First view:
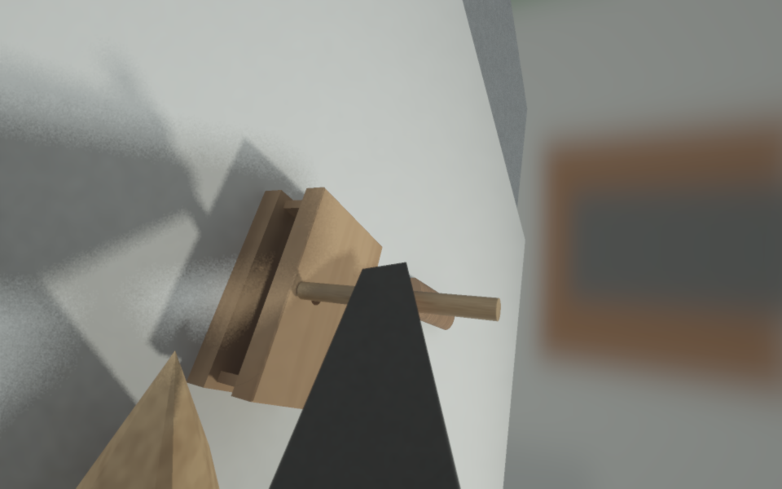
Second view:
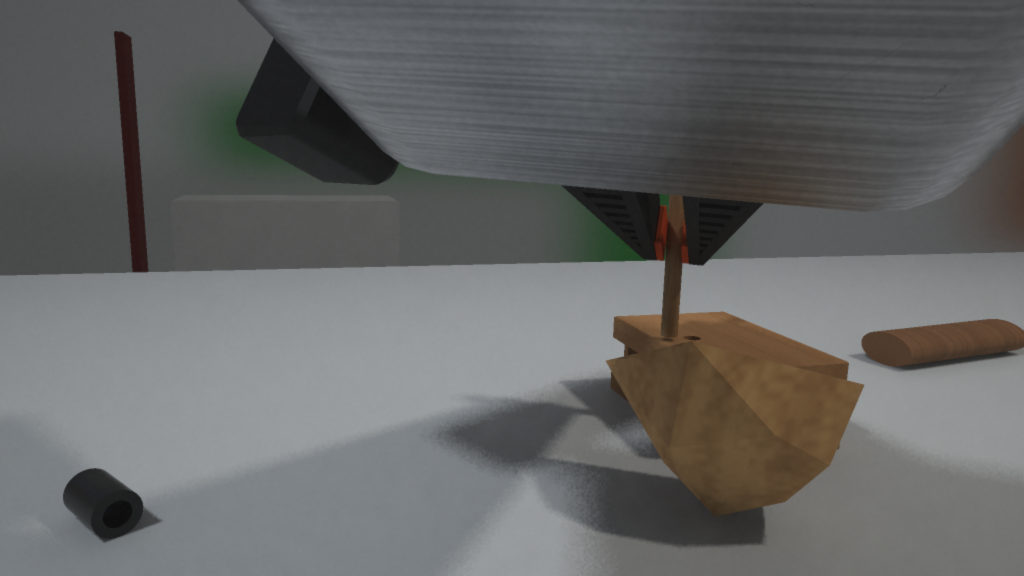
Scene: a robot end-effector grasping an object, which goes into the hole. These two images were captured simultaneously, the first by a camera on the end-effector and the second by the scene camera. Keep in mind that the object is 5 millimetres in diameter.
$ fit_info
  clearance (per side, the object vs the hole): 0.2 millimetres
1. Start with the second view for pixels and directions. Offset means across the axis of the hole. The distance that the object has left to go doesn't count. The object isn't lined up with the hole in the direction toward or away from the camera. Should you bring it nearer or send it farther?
Farther

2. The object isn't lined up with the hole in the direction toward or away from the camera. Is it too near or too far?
Too near

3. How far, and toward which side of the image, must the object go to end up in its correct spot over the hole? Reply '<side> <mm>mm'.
right 6.7mm
